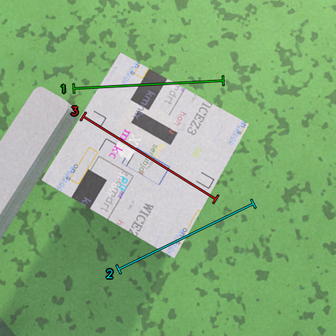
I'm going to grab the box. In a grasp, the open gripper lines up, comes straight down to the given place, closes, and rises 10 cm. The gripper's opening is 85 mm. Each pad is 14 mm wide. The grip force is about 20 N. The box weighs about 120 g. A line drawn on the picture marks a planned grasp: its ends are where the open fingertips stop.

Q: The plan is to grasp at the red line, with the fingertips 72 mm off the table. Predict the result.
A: It's held firmly, and lifts cleanly.
